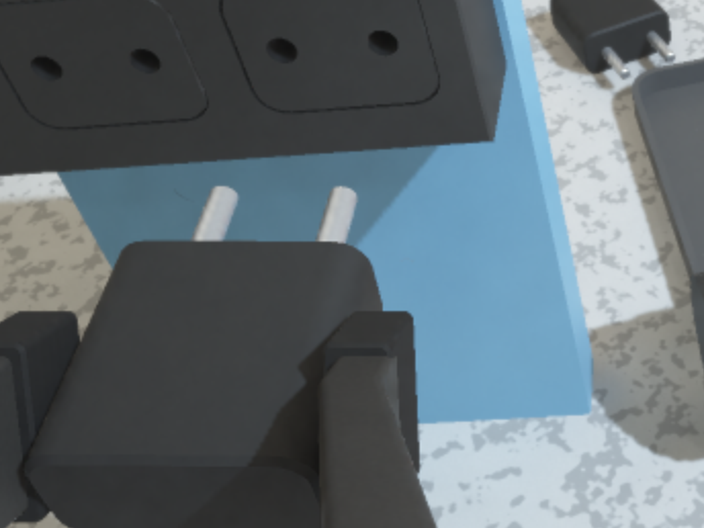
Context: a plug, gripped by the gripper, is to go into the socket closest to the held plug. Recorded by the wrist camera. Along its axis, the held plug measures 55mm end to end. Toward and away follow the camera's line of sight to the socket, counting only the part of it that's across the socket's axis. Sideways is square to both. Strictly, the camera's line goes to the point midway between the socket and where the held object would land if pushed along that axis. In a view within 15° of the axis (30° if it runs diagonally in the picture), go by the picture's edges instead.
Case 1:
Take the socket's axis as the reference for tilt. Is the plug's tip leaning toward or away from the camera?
It's leaning toward the camera.

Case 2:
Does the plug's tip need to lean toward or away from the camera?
It needs to lean away from the camera.

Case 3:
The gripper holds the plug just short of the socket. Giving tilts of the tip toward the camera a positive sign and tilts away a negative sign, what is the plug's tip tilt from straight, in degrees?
+3°

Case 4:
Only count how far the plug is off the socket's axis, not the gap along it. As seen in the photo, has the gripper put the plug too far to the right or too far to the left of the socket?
It has put it too far to the right.

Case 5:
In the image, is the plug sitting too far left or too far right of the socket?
Right

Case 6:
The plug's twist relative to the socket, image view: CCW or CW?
CW
